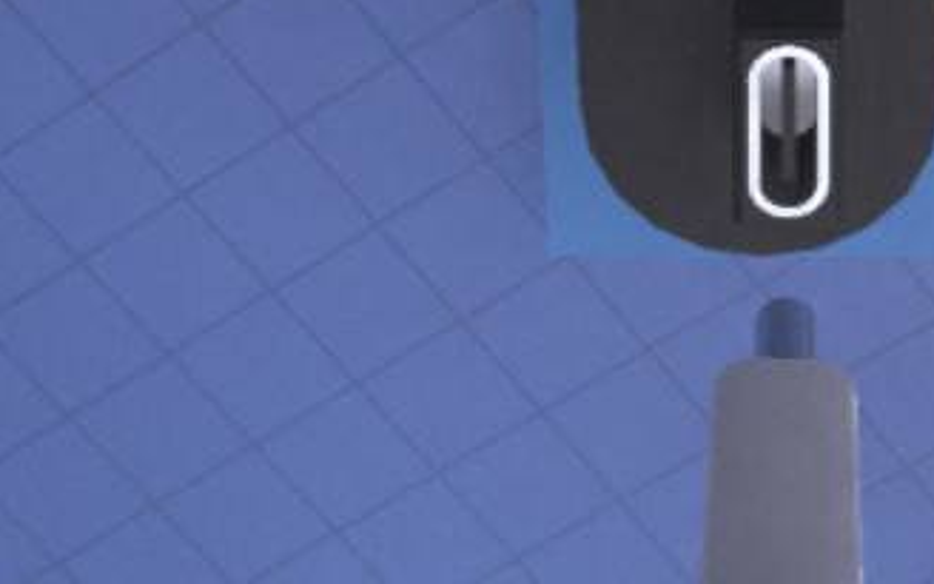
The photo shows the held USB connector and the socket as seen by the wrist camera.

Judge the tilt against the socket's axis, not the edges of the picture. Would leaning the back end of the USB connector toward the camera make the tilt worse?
No
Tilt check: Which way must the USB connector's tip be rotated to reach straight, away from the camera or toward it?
The tip must be rotated 2° away from the camera.
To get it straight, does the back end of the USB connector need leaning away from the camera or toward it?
Toward the camera
